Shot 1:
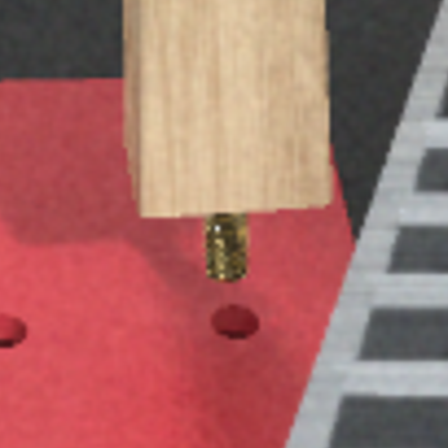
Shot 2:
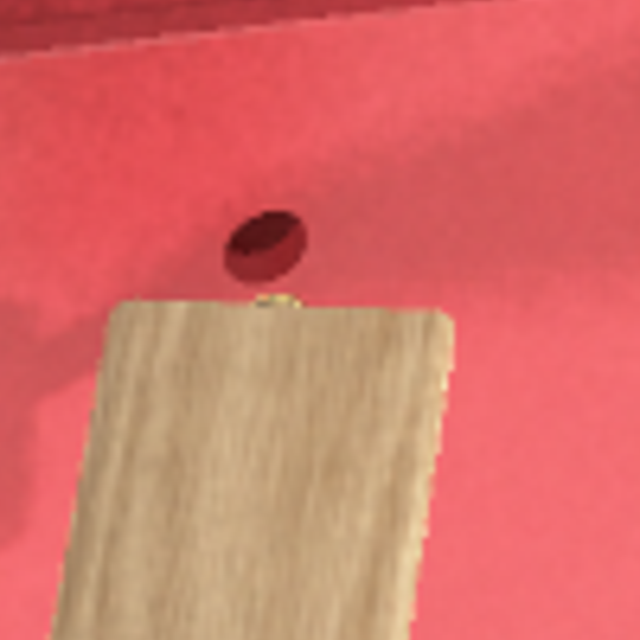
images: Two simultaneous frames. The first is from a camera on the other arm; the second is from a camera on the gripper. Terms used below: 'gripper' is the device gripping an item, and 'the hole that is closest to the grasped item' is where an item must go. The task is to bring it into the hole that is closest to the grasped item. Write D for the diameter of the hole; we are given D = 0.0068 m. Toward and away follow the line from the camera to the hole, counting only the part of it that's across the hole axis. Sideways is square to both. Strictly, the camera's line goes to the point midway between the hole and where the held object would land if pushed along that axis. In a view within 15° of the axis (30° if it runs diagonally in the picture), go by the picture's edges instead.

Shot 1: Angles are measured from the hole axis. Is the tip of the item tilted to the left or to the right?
The tip is tilted to the right.

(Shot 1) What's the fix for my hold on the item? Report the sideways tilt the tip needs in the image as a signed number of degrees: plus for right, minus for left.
-4°

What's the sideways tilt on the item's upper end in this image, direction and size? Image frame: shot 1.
Left, 4°

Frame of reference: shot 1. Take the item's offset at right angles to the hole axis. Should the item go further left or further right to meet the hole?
right

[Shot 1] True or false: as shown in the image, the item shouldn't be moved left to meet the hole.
True

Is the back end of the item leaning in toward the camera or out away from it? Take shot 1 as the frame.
away

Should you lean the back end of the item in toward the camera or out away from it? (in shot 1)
toward

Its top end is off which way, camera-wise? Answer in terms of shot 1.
Away from the camera.
